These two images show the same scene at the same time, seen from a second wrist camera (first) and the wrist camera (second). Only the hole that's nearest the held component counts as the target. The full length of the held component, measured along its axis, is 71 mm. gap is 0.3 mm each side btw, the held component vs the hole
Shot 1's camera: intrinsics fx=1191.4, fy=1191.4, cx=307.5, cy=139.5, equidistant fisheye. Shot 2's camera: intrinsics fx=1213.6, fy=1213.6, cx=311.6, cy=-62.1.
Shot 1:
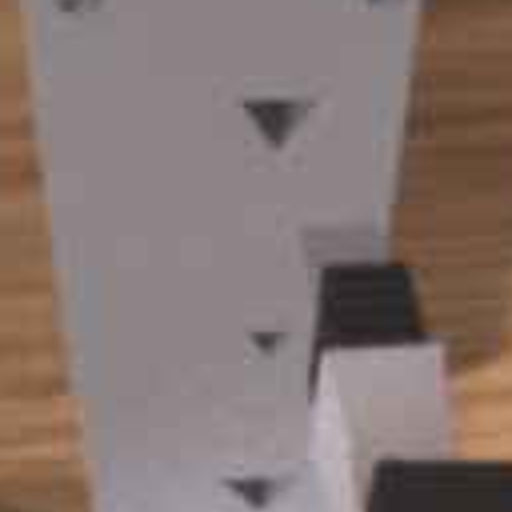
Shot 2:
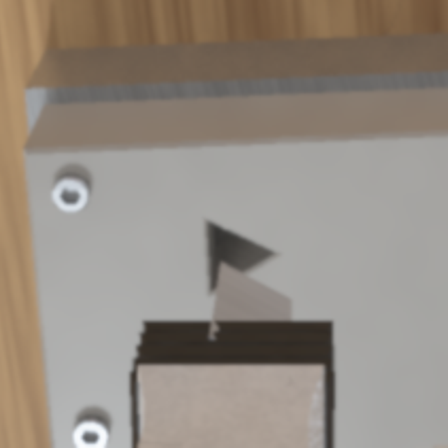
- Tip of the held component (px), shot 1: [337, 241]
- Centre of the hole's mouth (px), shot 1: [281, 119]
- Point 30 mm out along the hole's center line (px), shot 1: [307, 316]
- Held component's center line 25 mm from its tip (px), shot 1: [378, 425]
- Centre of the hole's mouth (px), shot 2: [231, 256]
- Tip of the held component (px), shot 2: [245, 298]
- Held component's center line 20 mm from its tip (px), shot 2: [233, 407]
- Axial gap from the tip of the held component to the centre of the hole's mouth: 17.9 mm
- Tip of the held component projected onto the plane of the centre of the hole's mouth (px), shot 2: [247, 221]
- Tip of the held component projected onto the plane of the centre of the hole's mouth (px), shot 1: [319, 132]

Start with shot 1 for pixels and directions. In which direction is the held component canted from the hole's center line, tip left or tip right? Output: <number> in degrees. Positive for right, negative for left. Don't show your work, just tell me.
-2

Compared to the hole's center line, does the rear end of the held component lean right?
Yes

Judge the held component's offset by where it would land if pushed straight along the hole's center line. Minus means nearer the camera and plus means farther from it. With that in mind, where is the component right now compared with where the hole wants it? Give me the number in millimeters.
+2.9 mm

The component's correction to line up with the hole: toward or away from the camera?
Toward

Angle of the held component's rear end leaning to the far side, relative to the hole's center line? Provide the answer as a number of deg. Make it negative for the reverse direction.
-2

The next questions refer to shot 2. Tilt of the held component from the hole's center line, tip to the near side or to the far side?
Far side

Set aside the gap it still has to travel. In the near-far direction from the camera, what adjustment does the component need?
Move it farther from the camera.

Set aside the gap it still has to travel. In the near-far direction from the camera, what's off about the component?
It's too near the camera.

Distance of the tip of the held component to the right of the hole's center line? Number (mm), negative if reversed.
1.8

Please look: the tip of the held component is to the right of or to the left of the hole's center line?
Right
